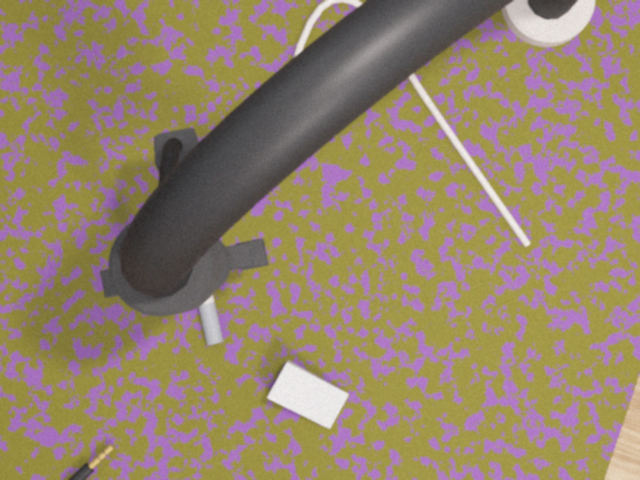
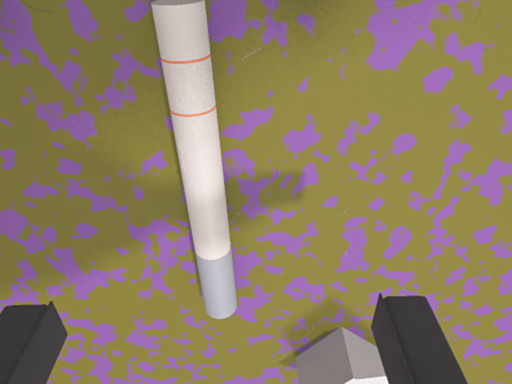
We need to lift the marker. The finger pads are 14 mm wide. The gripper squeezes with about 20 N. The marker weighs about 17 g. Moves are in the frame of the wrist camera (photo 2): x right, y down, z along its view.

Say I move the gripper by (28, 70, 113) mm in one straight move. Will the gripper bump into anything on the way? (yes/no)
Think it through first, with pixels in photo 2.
Path of the gripper's tip: (218, 314) to (286, 374)
Height above the table: 69 mm to 16 mm
After 112 mm, a finger hits the plastic wedge at (362, 374).
Answer: yes

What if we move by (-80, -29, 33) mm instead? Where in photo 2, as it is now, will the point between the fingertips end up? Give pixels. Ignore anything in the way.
(5, 204)

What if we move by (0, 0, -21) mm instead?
(208, 345)

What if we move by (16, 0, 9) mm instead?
(274, 304)

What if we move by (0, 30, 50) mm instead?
(230, 348)

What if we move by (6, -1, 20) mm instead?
(243, 291)

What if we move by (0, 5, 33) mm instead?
(227, 299)

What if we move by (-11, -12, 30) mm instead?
(195, 252)

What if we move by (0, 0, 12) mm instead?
(222, 301)
